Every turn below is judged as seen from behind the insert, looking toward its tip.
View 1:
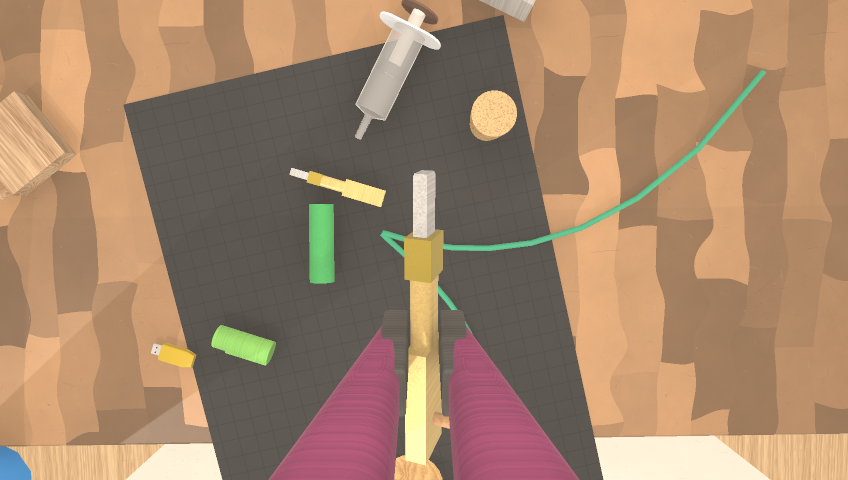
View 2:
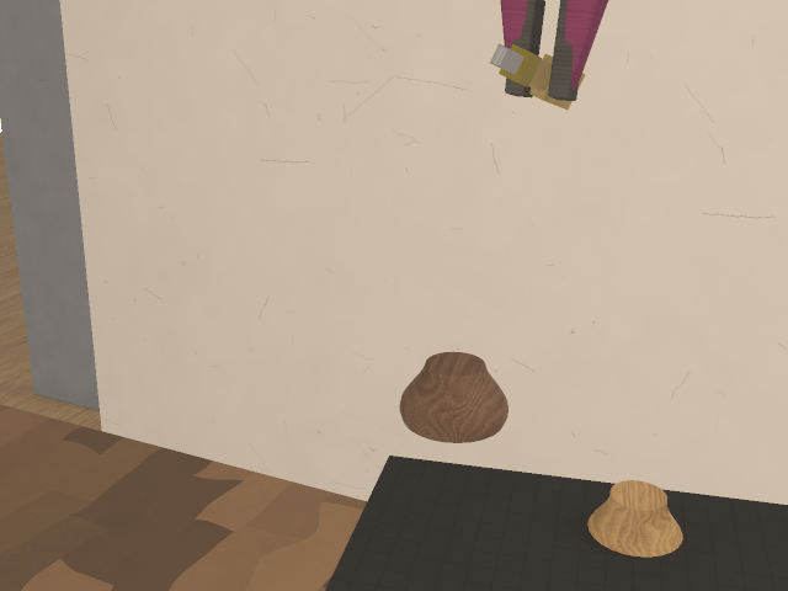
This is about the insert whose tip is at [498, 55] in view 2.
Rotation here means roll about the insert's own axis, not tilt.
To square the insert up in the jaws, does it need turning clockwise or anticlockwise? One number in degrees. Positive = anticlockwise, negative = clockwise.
-20
